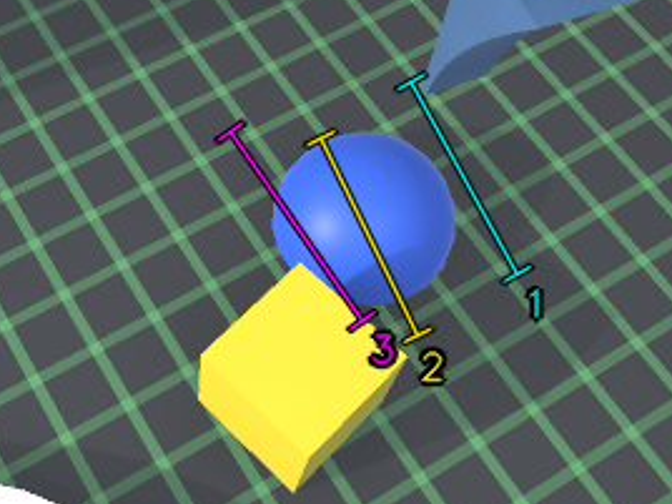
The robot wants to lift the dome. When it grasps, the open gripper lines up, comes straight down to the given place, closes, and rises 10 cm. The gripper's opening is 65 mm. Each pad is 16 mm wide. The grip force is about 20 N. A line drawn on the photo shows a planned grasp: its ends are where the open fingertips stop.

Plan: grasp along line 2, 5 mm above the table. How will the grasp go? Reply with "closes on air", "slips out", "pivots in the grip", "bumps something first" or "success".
success
